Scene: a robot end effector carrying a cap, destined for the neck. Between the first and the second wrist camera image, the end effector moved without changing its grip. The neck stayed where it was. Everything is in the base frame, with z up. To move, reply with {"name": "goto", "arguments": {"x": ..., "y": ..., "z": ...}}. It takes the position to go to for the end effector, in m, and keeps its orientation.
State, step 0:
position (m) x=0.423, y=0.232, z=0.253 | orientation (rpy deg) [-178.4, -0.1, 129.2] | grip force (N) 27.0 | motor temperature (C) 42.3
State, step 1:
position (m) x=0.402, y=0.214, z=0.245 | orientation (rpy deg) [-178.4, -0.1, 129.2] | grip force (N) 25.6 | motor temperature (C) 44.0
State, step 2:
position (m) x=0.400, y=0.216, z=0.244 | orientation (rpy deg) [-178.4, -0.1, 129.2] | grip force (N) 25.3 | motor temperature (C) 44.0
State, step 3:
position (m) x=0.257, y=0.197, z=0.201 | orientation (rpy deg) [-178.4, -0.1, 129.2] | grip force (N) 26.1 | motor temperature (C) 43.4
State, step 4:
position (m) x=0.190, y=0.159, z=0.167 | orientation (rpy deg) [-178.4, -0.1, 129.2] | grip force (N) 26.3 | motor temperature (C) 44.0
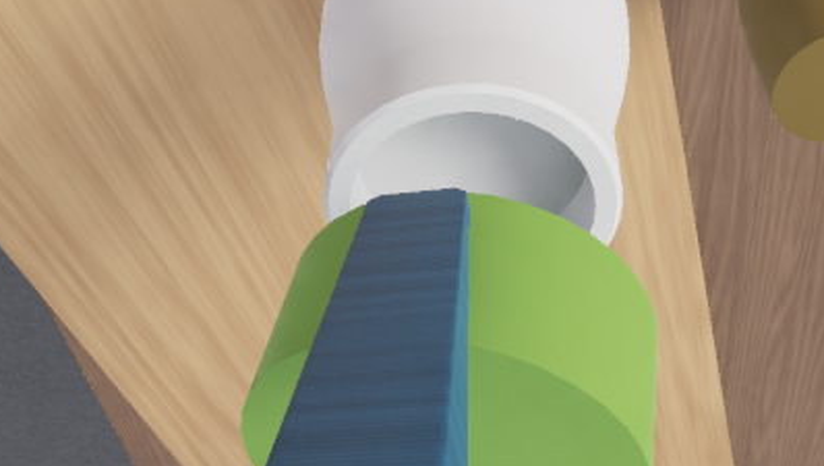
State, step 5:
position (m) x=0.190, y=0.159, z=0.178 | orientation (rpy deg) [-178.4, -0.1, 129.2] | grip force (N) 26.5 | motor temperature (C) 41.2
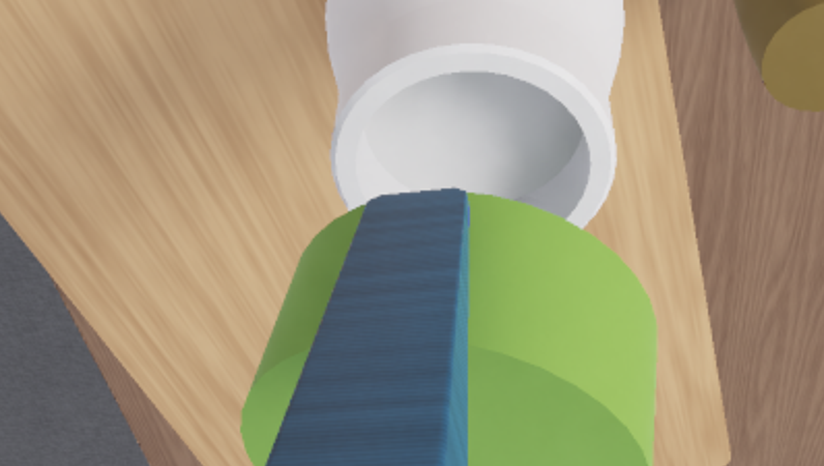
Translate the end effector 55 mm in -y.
{"name": "goto", "arguments": {"x": 0.190, "y": 0.104, "z": 0.178}}
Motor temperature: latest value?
41.2 C
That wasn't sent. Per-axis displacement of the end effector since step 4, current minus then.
x=0.000, y=0.000, z=0.011
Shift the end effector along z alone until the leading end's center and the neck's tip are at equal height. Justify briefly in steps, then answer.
Now at x=0.190, y=0.159, z=0.178
Move by x=0.000, y=0.000, z=-0.038
x: 0.190 + 0.000 = 0.190
y: 0.159 + 0.000 = 0.159
z: 0.178 - 0.038 = 0.140
So: {"name": "goto", "arguments": {"x": 0.190, "y": 0.159, "z": 0.140}}
